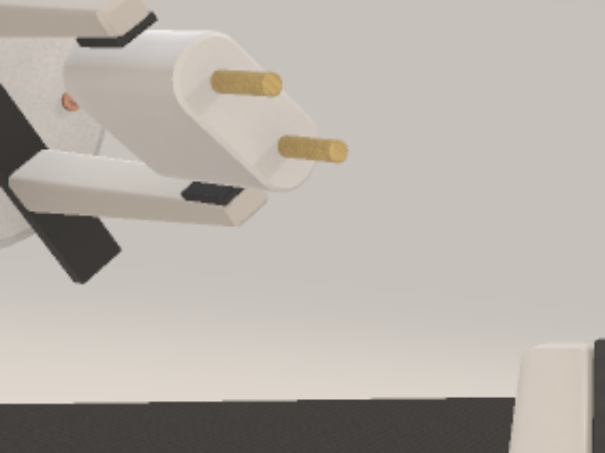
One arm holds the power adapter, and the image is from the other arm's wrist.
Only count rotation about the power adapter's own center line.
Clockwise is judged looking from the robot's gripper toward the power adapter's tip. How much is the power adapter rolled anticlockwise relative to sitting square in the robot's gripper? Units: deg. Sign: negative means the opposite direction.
-15

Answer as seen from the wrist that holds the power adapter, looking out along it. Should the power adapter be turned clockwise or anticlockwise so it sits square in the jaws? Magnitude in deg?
15° anticlockwise

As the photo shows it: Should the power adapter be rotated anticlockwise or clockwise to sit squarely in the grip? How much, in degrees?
15° clockwise
